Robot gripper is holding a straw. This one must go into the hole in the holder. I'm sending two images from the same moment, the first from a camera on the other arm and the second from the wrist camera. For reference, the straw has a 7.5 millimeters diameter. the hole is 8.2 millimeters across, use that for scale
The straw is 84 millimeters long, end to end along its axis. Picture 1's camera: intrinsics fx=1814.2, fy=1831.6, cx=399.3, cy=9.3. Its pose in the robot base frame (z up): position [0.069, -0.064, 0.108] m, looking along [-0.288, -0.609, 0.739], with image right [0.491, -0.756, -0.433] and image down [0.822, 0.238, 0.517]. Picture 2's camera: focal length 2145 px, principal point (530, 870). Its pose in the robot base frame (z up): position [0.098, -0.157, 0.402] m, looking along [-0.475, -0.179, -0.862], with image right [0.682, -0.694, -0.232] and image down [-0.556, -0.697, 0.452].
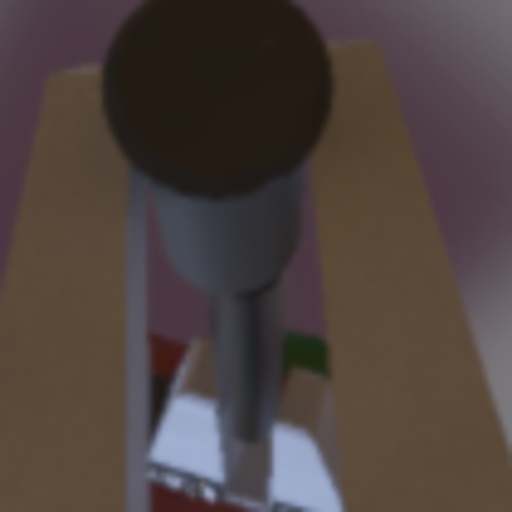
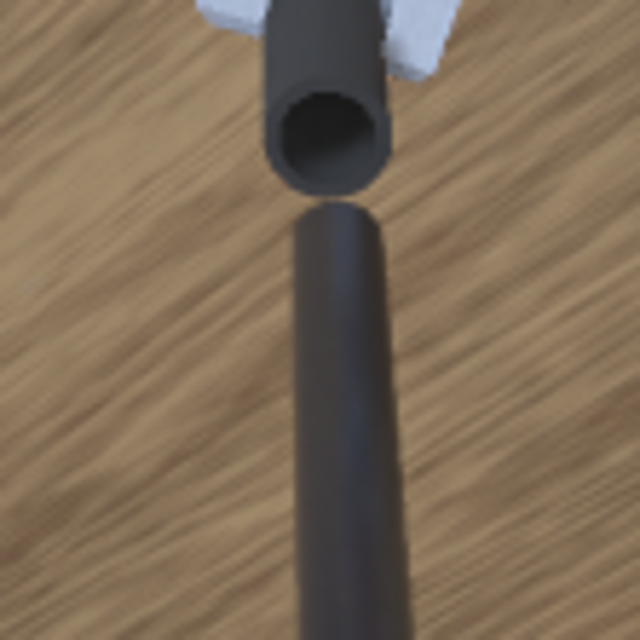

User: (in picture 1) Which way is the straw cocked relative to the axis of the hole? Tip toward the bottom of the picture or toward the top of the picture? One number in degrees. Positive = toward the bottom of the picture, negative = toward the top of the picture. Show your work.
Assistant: Tip at (243, 253)
50 mm back along its center line: (248, 363)
If it were straight, that would be at (251, 363)
The difference has a component of 0.1 px toward the bottom of the picture
At about 9.19 px/mm, that's 0.1 / 9.19 = 0.0 mm
Its tail end leans asin(0.0 / 50) = 0° that way
Answer: 0

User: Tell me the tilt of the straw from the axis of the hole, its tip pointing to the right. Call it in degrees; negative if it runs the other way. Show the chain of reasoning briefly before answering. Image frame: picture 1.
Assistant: Tip at (243, 253)
50 mm back along its center line: (248, 363)
If it were straight, that would be at (251, 363)
The difference has a component of 2.8 px to the left
At about 9.1 px/mm, that's 2.8 / 9.1 = 0.3 mm
Its tail end leans asin(0.3 / 50) = 0° that way
Answer: 0

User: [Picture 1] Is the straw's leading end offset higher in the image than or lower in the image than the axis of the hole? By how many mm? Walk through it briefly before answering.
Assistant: Tip at (243, 253), hole at (231, 224)
Gap along the axis ≈ 14.8 mm
Pushed straight in, it lands at (239, 207)
Its miss has a component of 16.9 px toward the top of the picture
Scale that way ≈ 12.79 px/mm
Offset = 16.9 / 12.79 = 1.3 mm
Answer: 1.3 mm higher

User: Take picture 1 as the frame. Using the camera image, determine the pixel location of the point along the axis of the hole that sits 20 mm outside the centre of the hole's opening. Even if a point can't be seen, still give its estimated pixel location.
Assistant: (237, 283)

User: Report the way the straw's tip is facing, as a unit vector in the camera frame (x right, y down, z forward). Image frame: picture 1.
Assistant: [0.07, -0.36, -0.93]

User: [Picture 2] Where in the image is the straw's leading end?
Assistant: (337, 244)

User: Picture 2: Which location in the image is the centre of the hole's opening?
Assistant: (327, 139)

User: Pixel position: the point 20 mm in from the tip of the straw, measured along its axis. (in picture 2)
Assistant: (344, 383)

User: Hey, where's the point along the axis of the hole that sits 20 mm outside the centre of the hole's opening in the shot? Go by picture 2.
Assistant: (334, 261)

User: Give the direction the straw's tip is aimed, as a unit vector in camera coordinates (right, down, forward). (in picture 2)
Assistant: [-0.09, -0.71, 0.70]

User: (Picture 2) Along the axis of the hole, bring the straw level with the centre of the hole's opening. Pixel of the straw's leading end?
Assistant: (332, 155)
